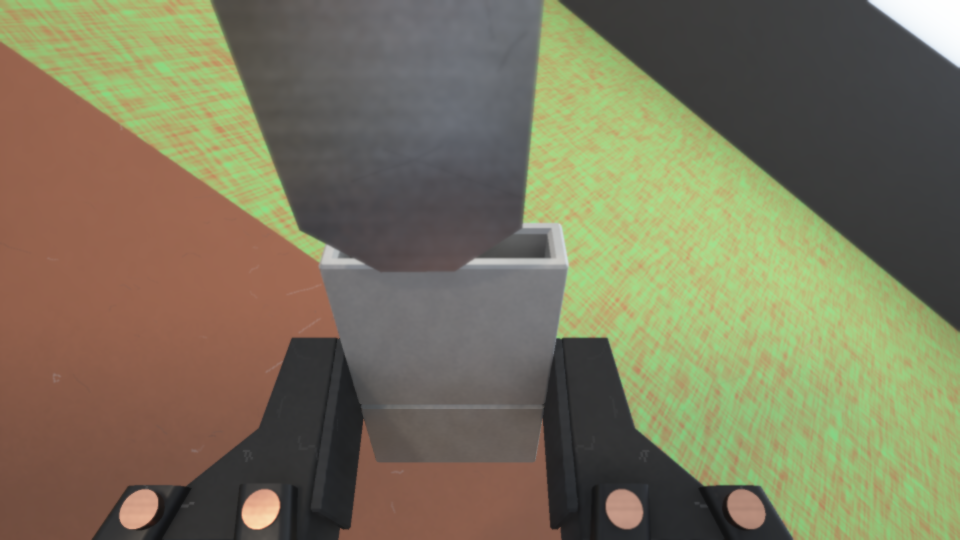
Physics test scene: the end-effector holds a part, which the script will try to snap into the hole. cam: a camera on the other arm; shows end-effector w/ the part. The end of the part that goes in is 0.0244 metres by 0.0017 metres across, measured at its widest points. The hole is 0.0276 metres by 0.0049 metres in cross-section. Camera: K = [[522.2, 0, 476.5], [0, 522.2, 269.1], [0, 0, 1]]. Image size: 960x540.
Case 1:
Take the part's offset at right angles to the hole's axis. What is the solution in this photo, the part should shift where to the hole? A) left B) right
B
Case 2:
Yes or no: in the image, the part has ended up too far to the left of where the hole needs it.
Yes
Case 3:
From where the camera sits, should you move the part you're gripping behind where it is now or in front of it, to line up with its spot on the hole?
Behind
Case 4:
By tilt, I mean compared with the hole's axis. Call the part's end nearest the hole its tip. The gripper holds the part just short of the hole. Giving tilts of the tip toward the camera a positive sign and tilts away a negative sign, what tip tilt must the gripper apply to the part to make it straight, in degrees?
+7°
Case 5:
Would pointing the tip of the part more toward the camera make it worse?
No
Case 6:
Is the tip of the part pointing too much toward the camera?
No
